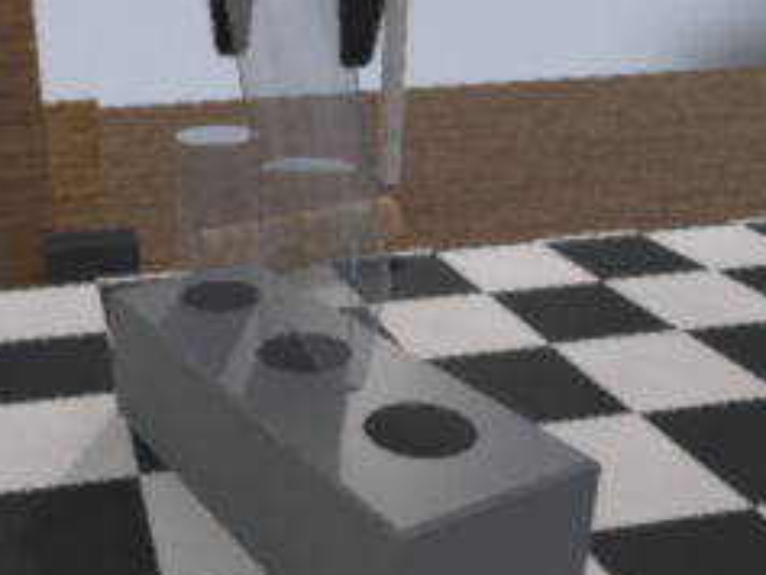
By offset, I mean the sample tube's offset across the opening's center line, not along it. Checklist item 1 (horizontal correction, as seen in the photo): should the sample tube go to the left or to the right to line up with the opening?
Right
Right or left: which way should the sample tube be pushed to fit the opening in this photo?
It should be pushed to the right.
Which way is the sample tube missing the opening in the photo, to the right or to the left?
It's missing it to the left.
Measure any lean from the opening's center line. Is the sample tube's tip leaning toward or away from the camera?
It's leaning toward the camera.
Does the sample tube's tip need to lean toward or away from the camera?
It needs to lean away from the camera.
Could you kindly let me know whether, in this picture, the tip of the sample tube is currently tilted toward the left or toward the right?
The tip is tilted toward the right.
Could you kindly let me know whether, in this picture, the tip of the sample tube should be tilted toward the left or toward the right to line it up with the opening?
The tip should be tilted toward the left.
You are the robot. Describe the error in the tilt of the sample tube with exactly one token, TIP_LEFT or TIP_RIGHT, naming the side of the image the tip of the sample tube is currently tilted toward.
TIP_RIGHT
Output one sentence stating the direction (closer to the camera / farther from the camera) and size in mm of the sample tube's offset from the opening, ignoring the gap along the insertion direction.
The sample tube is 8 mm closer to the camera.
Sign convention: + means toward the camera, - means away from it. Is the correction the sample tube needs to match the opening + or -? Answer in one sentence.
The correction is -.
